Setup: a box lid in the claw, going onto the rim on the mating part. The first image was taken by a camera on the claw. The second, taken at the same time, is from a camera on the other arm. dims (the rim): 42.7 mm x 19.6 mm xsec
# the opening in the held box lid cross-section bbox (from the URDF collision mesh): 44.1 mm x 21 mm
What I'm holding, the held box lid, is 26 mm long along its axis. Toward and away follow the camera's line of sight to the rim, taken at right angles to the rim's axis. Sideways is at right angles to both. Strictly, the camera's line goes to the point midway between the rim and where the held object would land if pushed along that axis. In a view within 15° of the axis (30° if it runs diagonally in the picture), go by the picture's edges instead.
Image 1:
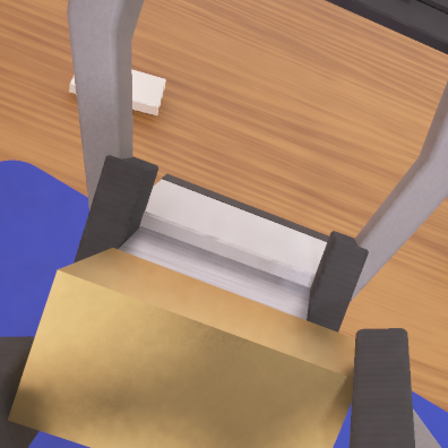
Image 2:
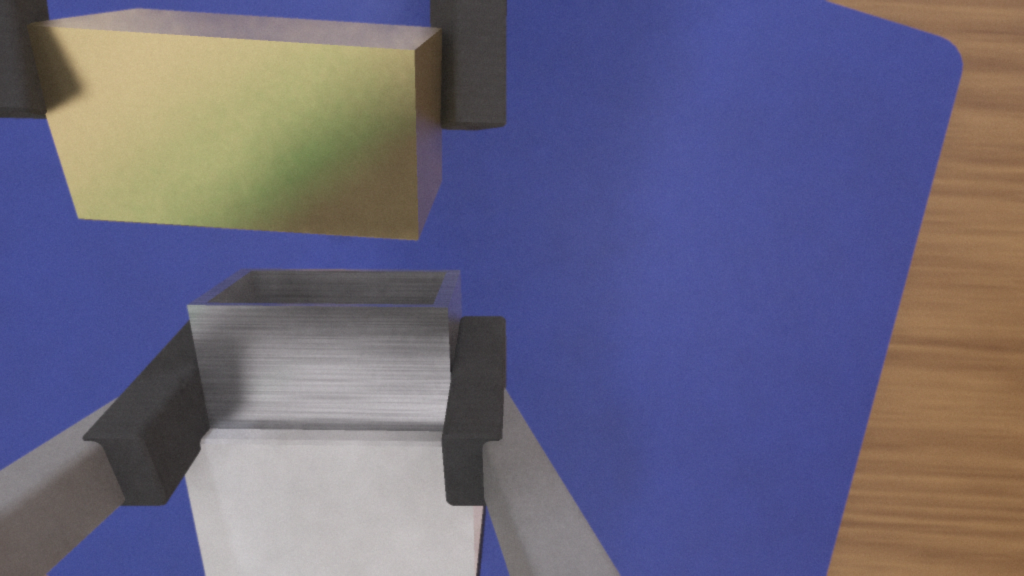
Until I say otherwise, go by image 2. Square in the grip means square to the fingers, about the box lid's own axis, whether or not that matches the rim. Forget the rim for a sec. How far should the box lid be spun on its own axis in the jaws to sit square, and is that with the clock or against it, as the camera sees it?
24 degrees against the clock
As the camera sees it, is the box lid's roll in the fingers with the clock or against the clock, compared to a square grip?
with the clock
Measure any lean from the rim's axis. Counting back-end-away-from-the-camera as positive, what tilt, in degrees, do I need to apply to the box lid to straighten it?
10 degrees
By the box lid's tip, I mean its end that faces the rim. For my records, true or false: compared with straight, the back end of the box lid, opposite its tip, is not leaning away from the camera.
True
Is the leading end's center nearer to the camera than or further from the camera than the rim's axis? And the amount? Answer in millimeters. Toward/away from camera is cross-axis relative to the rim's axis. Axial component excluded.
3.2 mm nearer
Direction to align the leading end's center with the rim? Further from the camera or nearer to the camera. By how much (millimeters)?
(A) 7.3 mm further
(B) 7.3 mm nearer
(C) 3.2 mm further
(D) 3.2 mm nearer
C
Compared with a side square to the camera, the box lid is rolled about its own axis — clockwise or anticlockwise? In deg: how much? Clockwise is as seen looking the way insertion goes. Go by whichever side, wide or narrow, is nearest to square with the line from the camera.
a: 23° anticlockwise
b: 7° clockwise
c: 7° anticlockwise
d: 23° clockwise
d
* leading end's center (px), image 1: [215, 353]
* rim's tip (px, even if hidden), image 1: [197, 331]
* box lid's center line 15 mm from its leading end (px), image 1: [200, 378]
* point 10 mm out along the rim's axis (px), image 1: [187, 352]
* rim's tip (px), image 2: [335, 286]
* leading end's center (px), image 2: [281, 199]
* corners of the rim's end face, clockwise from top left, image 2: [187, 305], [241, 268], [460, 270], [447, 307]
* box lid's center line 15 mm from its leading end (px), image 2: [268, 104]
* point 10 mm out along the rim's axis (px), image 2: [329, 231]
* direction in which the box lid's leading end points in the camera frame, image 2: [-0.06, 0.88, 0.48]
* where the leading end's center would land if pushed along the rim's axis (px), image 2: [294, 296]
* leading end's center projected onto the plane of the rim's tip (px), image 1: [229, 318]
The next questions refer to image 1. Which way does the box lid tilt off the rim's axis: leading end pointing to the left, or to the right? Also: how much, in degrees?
4° right
